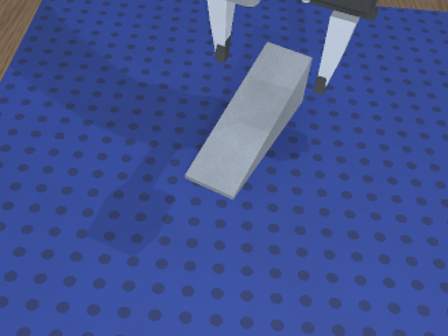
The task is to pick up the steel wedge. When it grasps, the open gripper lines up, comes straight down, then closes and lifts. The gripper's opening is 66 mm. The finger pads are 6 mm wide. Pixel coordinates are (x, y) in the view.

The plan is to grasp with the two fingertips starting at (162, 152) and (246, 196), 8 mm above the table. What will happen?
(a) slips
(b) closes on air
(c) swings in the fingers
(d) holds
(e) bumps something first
b
